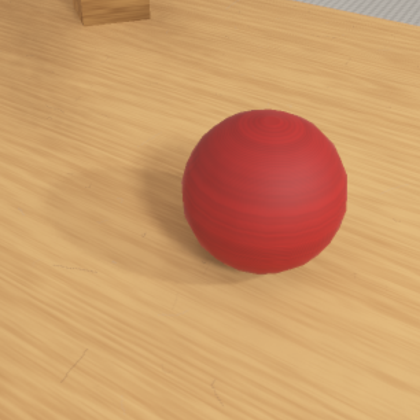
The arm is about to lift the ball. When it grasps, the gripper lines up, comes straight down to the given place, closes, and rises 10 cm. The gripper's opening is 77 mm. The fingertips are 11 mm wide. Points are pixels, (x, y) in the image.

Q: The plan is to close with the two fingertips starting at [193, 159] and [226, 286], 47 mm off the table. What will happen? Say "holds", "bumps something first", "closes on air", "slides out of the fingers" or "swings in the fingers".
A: bumps something first
